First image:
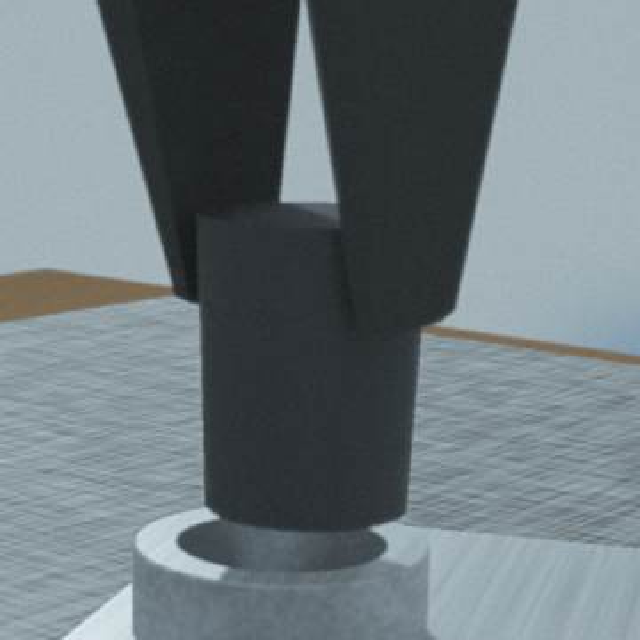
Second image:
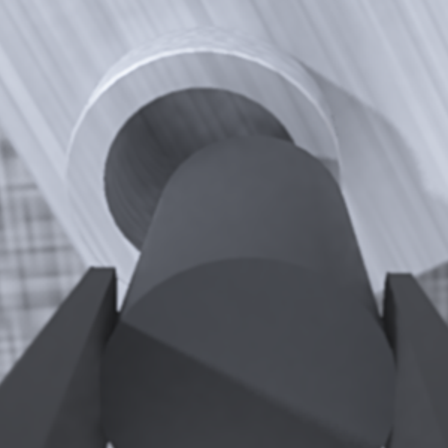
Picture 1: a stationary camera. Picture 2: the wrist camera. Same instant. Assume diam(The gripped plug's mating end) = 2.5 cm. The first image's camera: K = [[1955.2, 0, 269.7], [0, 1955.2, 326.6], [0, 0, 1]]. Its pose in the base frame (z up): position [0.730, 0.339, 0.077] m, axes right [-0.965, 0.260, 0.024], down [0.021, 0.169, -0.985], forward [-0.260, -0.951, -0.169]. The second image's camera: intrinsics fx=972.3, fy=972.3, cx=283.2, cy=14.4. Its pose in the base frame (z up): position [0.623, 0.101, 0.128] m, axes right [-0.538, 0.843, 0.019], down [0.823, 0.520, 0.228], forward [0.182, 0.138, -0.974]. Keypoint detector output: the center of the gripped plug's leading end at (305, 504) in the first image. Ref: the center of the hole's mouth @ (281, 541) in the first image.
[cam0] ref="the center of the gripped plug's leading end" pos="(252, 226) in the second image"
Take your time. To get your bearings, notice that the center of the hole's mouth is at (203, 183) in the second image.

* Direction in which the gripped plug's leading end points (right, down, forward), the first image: [-0.02, 0.99, 0.17]
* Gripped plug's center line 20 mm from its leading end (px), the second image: (250, 312)
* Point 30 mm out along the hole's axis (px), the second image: (185, 304)
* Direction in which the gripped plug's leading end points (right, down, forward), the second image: [-0.02, -0.23, 0.97]
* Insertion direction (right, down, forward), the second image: [-0.02, -0.23, 0.97]
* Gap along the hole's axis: 6 mm
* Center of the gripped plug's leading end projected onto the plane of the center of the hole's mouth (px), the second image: (253, 204)
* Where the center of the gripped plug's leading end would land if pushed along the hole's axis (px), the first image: (304, 557)

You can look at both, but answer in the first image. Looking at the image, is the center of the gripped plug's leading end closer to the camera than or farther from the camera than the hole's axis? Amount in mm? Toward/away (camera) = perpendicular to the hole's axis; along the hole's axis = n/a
6 mm closer

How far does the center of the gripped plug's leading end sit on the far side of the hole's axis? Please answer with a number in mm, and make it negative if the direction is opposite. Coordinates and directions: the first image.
-6

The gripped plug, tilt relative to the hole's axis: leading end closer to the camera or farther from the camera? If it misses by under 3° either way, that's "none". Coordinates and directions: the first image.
none

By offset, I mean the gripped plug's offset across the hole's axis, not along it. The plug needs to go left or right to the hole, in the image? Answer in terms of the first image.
Left

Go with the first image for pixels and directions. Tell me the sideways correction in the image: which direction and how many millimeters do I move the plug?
Left, 3 mm

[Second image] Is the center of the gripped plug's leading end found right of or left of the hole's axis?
Right

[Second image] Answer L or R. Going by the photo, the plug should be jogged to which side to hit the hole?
L
